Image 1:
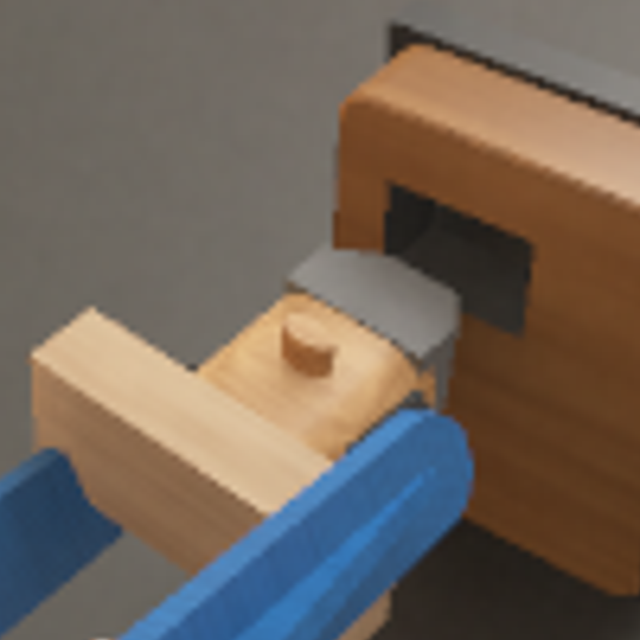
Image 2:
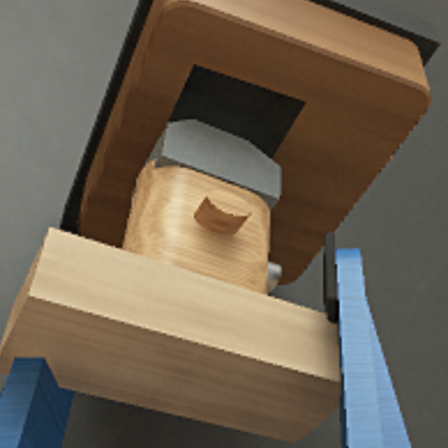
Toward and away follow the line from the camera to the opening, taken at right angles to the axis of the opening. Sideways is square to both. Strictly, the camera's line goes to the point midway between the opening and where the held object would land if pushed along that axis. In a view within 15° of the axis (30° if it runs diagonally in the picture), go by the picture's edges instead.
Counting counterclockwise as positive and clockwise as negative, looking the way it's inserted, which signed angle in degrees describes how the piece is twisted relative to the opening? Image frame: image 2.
-3°

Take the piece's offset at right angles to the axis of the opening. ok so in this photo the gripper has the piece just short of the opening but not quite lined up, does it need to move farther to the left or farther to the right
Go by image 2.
farther to the right

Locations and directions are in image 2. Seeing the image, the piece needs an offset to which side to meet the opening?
The right

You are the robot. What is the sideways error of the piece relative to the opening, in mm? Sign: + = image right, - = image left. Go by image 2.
-5 mm

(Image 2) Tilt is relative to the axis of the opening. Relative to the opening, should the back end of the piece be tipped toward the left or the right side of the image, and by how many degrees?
Toward the right side, 3 degrees

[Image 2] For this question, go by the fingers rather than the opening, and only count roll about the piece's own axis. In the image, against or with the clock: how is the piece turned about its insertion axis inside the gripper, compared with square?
with the clock

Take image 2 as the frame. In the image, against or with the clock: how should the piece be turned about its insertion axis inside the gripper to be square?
against the clock

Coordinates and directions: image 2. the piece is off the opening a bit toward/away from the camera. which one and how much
away, 5 mm
